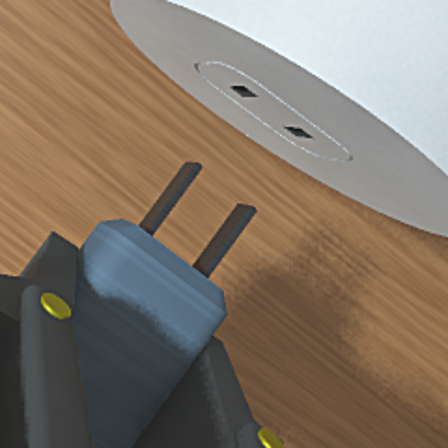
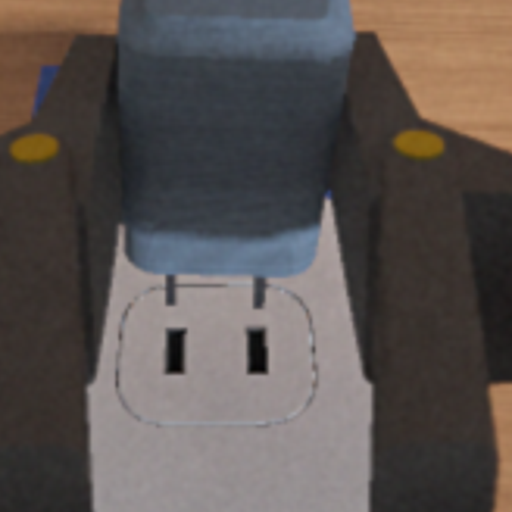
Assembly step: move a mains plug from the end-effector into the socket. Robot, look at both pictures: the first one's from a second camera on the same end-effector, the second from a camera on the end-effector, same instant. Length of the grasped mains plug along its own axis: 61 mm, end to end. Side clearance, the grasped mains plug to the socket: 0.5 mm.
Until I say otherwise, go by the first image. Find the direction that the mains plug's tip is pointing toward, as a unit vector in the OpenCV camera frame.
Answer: [0.59, -0.80, 0.05]
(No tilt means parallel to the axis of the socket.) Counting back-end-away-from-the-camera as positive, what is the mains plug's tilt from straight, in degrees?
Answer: -5 degrees
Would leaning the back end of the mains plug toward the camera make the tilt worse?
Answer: Yes
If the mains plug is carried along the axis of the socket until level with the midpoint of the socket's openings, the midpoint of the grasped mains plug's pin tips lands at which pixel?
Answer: x=271, y=112
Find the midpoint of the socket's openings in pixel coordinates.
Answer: x=270, y=112
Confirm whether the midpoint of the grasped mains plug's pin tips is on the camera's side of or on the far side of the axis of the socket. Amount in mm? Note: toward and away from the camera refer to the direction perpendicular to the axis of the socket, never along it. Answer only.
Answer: 0 mm
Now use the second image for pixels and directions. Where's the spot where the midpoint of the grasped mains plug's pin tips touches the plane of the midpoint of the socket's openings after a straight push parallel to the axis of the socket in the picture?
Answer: x=216, y=352
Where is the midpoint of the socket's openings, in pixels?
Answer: x=216, y=350
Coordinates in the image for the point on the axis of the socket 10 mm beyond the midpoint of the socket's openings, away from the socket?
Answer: x=215, y=310
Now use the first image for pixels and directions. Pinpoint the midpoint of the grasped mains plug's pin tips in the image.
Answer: x=221, y=184
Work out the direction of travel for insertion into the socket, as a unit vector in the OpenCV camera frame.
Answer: [0.56, -0.83, -0.04]
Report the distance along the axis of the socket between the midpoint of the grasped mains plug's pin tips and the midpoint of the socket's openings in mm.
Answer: 16 mm
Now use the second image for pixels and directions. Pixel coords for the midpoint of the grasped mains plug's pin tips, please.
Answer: x=214, y=289
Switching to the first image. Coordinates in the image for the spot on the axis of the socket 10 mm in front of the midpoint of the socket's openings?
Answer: x=238, y=158
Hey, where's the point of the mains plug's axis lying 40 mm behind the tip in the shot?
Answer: x=88, y=366
